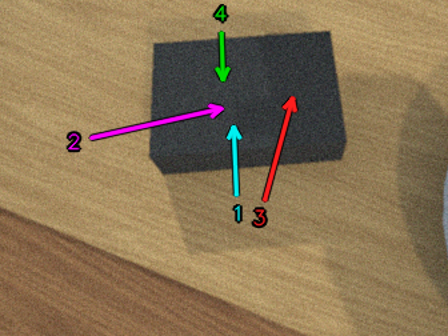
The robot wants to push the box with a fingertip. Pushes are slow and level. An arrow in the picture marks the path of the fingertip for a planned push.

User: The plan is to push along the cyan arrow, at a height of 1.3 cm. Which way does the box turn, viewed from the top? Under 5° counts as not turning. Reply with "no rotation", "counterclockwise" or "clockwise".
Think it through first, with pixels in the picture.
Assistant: The push goes from (236, 194) to (233, 127).
In the picture, it goes mostly up.
The center of mass is at (247, 101).
The push's line passes left of the center of mass.
Pushing up, left of the center of mass, turns it clockwise.
Answer: clockwise
